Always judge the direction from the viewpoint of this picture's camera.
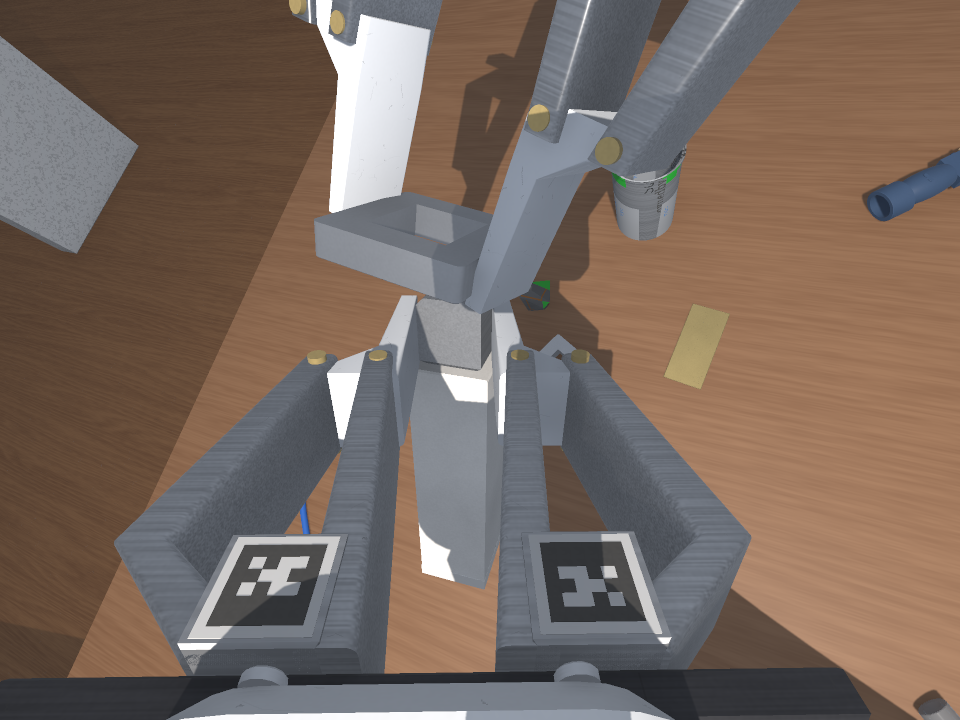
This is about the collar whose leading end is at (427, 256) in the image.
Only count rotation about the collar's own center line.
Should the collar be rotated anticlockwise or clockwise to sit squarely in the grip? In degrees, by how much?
clockwise, 10°
